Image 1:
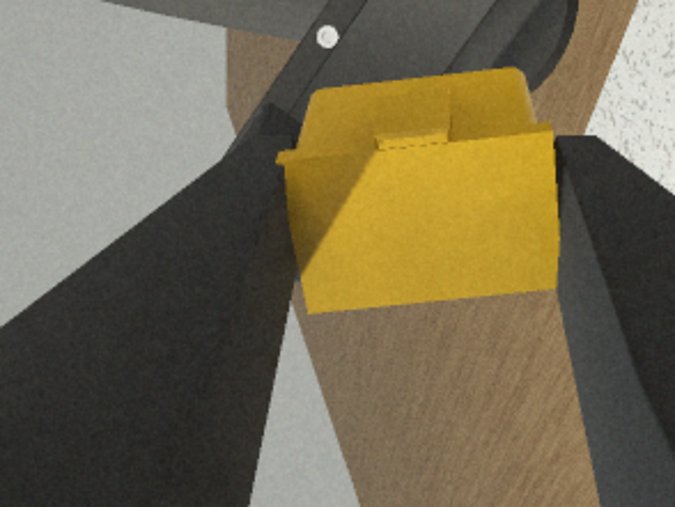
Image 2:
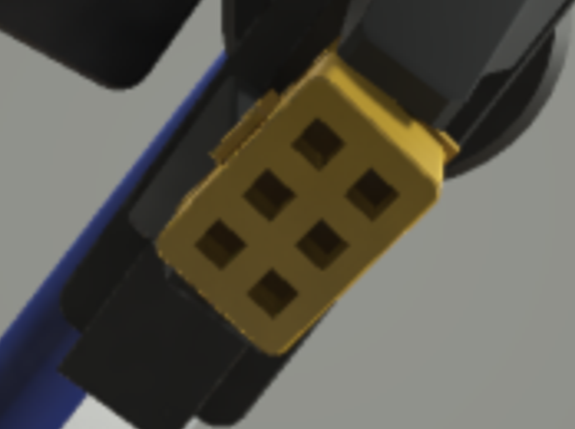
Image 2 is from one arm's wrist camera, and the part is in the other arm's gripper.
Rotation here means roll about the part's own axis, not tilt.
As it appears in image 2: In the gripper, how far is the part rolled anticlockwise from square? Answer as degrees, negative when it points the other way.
-7
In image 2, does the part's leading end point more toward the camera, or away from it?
toward
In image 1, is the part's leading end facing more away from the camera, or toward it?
away
